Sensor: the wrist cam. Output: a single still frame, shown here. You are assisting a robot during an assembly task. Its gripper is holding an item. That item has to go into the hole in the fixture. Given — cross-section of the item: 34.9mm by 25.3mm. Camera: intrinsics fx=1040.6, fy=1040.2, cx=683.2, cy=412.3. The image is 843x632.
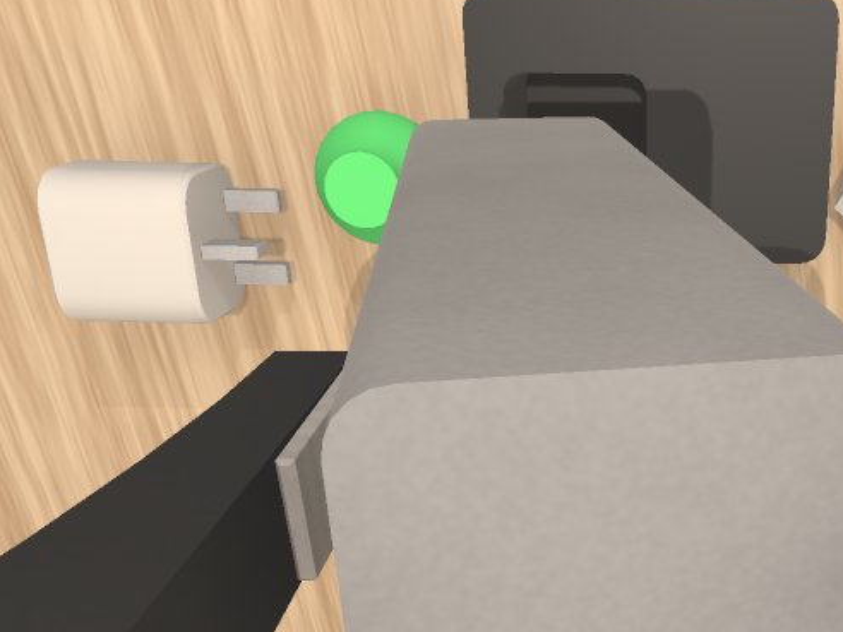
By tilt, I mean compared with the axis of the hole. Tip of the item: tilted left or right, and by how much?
Left by 12.5°
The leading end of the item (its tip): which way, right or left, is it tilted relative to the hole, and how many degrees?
Left, 12.5°
